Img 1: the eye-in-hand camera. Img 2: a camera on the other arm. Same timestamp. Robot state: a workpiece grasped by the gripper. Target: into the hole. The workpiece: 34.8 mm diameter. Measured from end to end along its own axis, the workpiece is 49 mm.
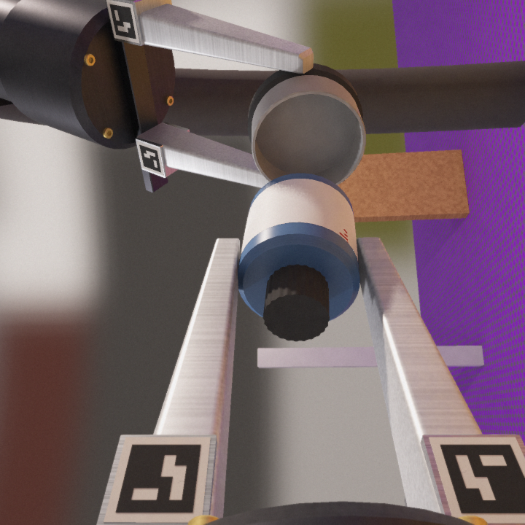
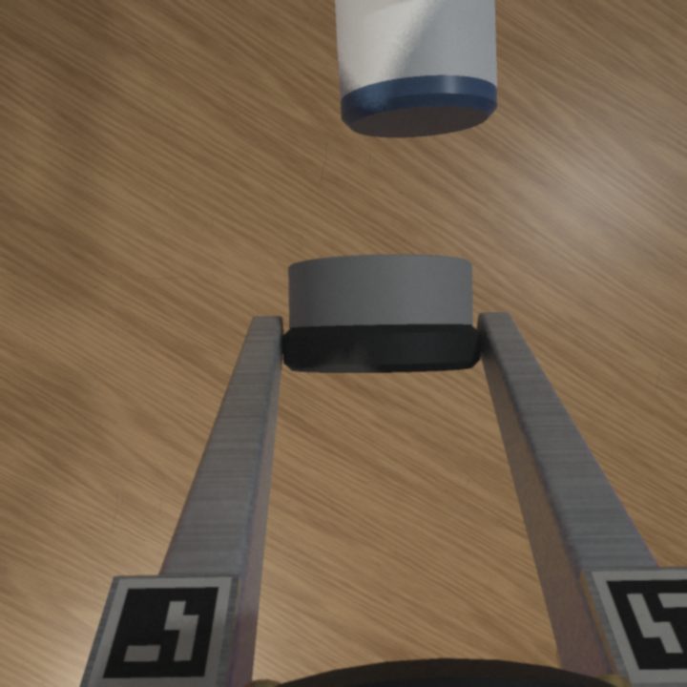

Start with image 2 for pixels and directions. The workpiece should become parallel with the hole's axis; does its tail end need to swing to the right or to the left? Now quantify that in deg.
right, 2°
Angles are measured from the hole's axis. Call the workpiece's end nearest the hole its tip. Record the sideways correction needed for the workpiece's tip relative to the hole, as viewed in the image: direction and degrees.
Left, 2°
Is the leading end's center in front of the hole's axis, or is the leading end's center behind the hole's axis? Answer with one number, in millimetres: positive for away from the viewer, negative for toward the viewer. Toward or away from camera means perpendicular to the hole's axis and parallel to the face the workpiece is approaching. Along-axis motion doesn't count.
-4.3
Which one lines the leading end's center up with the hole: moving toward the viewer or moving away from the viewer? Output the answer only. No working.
away
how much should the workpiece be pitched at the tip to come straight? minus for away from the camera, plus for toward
+6°
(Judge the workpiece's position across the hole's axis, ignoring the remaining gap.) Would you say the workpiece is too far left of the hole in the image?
No
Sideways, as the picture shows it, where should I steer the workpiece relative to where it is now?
Further left
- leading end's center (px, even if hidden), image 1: (300, 216)
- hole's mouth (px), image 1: (308, 146)
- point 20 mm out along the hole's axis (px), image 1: (313, 174)
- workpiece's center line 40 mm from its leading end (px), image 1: (297, 296)
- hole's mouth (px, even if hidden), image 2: (379, 265)
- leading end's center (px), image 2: (418, 123)
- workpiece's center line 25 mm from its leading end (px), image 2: (414, 7)
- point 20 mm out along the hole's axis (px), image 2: (377, 179)
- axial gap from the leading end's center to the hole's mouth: 31.3 mm
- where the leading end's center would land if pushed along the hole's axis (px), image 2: (420, 262)
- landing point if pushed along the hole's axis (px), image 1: (294, 168)
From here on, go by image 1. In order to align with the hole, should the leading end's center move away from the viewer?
no
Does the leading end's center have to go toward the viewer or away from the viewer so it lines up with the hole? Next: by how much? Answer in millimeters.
toward, 8.3 mm
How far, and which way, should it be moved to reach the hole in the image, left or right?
6.3 mm right
